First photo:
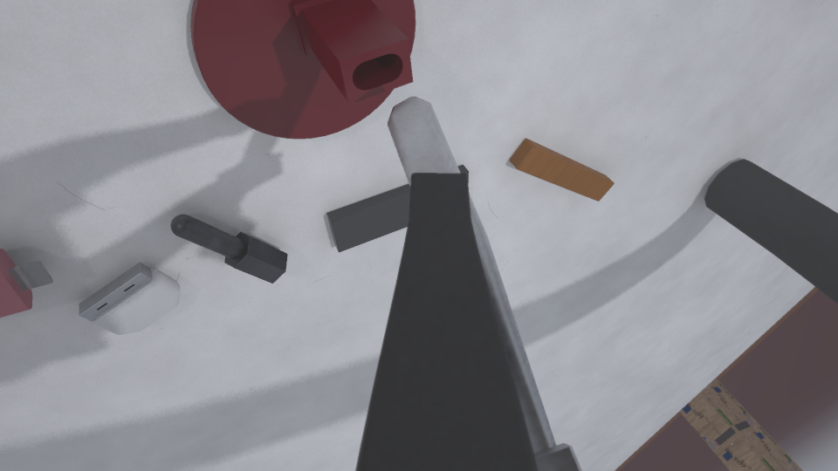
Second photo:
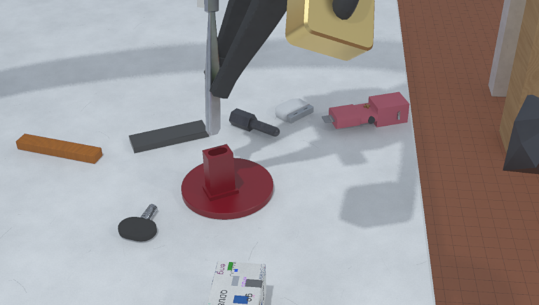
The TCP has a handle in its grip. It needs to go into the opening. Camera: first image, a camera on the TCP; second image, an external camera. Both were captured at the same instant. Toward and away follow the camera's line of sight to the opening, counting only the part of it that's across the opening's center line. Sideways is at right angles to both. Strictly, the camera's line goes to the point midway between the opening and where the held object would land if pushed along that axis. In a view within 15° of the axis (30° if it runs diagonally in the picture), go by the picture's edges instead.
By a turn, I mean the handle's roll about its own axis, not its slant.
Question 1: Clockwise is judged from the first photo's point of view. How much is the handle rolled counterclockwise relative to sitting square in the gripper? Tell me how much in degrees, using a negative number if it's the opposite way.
29.8
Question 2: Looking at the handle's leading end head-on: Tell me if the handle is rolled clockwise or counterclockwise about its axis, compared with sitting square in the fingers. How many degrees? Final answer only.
29.8 deg clockwise
